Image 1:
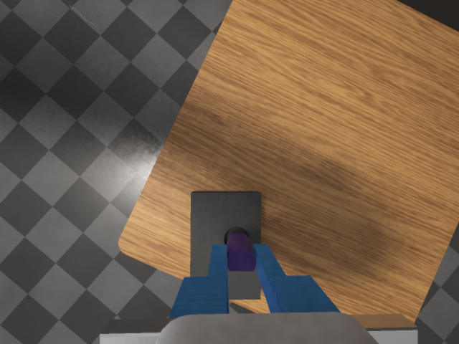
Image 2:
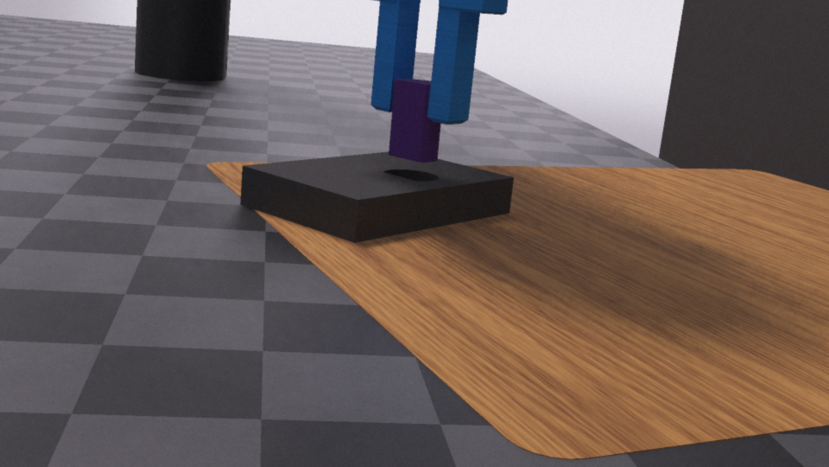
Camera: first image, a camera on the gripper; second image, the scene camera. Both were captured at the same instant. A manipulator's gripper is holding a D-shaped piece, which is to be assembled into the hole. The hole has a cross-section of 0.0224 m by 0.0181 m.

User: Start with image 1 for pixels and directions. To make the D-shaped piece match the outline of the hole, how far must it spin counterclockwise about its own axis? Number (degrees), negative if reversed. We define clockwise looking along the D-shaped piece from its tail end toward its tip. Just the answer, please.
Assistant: 0
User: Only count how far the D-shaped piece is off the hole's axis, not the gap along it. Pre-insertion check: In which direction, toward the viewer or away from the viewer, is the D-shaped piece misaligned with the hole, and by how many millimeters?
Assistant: Away from the viewer, 1.2 mm
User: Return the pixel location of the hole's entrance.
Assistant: [236, 239]
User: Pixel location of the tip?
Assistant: [238, 244]
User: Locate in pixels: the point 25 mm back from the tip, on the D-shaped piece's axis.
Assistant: [240, 259]
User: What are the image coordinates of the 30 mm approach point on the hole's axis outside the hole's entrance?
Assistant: [239, 255]
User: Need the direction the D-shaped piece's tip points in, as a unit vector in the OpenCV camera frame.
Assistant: [-0.02, 0.01, 1.00]
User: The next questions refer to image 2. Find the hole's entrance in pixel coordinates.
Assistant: [411, 175]
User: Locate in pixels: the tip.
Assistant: [412, 157]
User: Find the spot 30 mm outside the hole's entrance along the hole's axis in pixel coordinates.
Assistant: [418, 99]
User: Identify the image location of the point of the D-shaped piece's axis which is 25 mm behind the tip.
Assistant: [418, 94]
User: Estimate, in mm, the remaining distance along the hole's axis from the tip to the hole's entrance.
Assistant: 7.3 mm
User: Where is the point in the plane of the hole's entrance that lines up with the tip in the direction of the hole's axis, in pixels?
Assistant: [411, 175]
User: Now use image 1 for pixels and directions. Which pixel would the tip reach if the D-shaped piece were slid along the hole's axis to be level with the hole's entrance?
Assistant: [237, 240]
